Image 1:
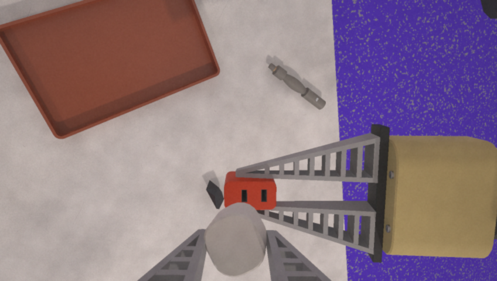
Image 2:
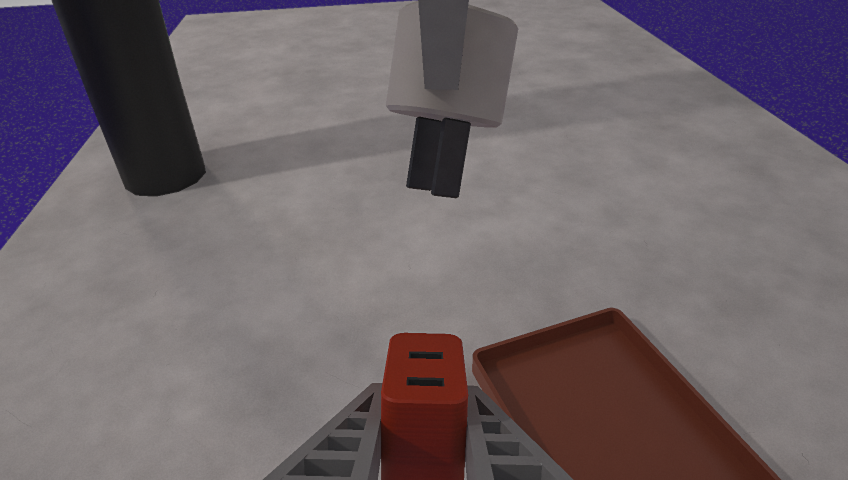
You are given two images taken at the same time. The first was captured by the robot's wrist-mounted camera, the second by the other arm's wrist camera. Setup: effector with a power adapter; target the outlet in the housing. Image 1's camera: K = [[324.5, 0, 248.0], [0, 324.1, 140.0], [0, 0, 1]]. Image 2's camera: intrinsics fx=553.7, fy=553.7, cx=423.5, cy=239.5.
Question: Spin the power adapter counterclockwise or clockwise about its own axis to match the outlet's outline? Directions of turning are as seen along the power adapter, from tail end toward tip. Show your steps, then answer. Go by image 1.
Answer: Across its tip, its midline runs from [241, 214] to [246, 225]
Matched to the outlet, that would run from [244, 214] to [244, 226]
So it's rolled about 27° counterclockwise
Final answer: clockwise
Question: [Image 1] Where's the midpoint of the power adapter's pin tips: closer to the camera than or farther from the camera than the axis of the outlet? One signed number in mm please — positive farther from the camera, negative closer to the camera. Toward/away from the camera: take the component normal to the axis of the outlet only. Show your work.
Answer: Image 1: tip at [244, 220], outlet at [254, 195]
Image 2: tip at [431, 193], outlet at [425, 367]
Let g be the gap along the axis, d the offset away from image 1's camera, and s the offset to the right in image 1
s ≈ -6.9 mm
In image 1 it looks 11.8 mm out along the axis: 0.32 g + 0.95 d + 0.05 s = 11.8
In image 2 it looks 39.0 mm out along the axis: 0.88 g - 0.03 d - 0.48 s = 39.0
Solving: g = 40.5 mm, d = -0.9 mm
Final answer: -0.9
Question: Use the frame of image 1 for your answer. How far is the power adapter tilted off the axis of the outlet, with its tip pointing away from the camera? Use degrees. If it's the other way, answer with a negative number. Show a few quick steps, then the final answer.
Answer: Tip at [244, 220]
30 mm back along its center line: [236, 238]
If it were straight, that would be at [244, 247]
The difference has a component of 9.1 px closer to the camera
At about 2.19 px/mm, that's 9.1 / 2.19 = 4.2 mm
Its tail end leans asin(4.2 / 30) = 8° that way, so its tip points farther from the camera
Final answer: 8
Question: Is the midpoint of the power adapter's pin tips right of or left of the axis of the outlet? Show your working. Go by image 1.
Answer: Tip at [244, 220], outlet at [254, 195]
Gap along the axis ≈ 40.7 mm
Pushed straight in, it lands at [243, 195]
Its miss has a component of 10.6 px left
Scale that way ≈ 1.55 px/mm
Offset = 10.6 / 1.55 = 6.8 mm
Final answer: left
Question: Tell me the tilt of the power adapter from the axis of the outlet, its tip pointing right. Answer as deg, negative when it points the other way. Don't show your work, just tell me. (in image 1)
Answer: 6
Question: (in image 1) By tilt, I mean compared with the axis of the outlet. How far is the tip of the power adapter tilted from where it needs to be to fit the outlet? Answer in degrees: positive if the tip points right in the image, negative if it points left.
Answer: +6°
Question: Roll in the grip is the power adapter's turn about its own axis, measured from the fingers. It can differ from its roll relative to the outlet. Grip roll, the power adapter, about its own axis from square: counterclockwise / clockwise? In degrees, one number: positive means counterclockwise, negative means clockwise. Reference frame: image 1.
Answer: 29
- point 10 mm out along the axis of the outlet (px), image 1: [254, 200]
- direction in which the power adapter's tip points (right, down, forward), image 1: [0.09, -0.02, 1.00]
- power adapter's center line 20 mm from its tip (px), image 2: [445, 104]
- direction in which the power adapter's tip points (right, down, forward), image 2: [-0.15, 0.98, 0.16]
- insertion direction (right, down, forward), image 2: [-0.02, 0.96, 0.27]
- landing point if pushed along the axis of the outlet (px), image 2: [427, 354]
